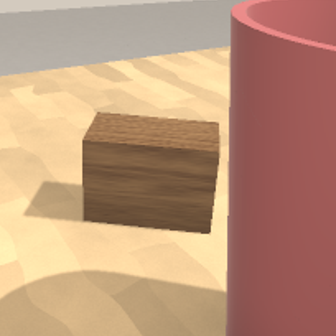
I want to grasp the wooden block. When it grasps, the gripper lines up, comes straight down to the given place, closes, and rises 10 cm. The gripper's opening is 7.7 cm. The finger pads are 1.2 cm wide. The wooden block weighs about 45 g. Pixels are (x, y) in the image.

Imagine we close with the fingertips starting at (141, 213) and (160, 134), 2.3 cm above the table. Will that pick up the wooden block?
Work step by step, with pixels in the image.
Way in: clear.
The fingers overlap it by 1.8 cm from their tips.
Width at the pads: 3.1 cm
Once gripped, the pads press on it head-on.
Weight: about 45 g
Center of mass: (151, 171), 0.1 cm horizontally from the middle of where it's gripped
The pads can hold that.
Answer: Yes
